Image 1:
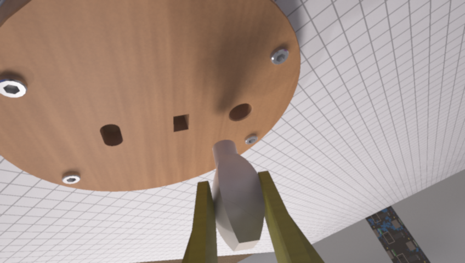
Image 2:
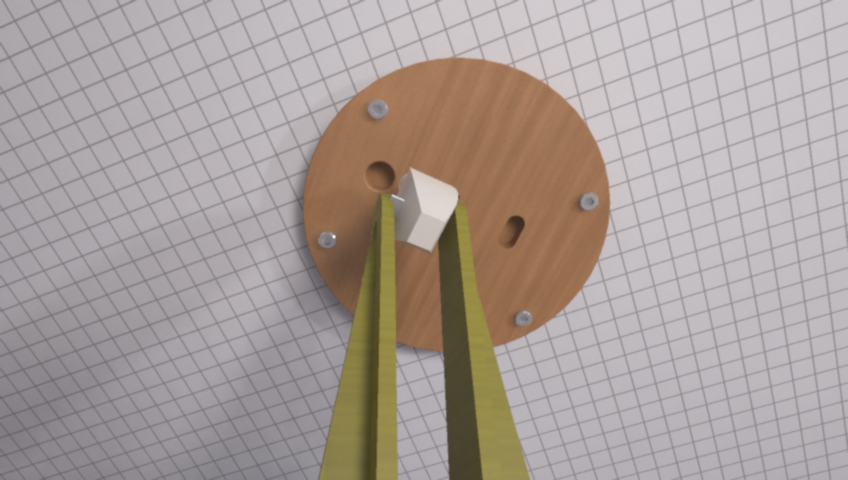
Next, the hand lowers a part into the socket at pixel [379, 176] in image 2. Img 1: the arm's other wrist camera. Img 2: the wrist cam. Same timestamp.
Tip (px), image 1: [223, 146]
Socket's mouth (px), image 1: [241, 112]
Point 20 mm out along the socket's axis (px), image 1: [260, 153]
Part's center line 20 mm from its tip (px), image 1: [234, 194]
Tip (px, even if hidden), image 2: [412, 185]
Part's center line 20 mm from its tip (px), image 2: [419, 208]
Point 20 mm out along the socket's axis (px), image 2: [372, 191]
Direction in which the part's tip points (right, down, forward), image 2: [-0.11, -0.40, 0.91]
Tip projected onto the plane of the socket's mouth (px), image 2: [414, 177]
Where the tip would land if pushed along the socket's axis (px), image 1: [214, 123]

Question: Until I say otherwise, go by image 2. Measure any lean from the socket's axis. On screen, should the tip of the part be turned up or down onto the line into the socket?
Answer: down

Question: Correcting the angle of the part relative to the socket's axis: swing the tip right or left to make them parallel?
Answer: Right
